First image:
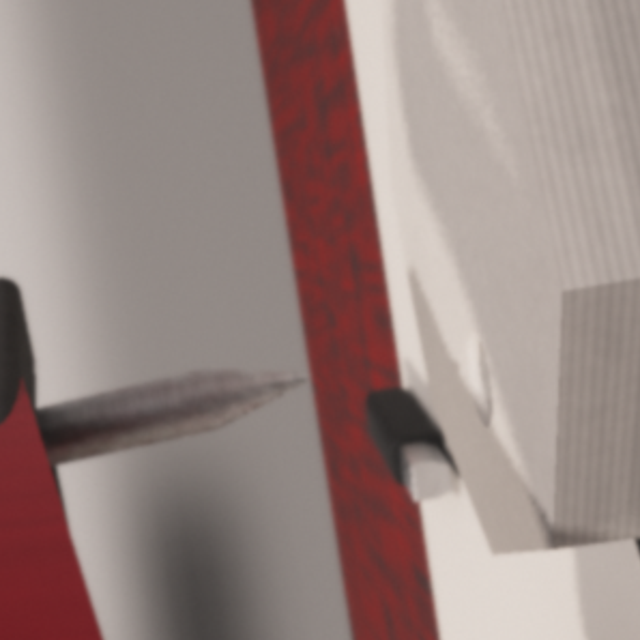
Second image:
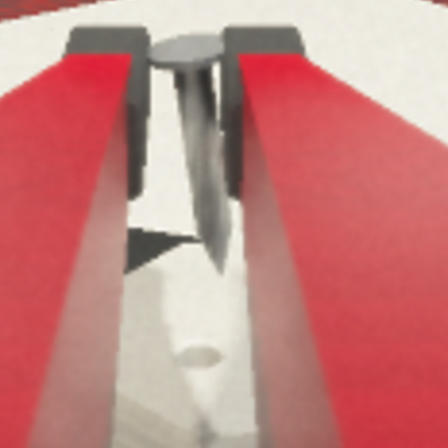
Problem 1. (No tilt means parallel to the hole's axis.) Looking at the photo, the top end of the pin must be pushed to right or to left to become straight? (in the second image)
right
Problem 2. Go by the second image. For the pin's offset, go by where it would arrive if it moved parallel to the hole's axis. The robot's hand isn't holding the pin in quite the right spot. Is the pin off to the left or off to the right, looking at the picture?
It's off to the right.
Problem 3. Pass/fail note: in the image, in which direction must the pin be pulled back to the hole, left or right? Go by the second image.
Left
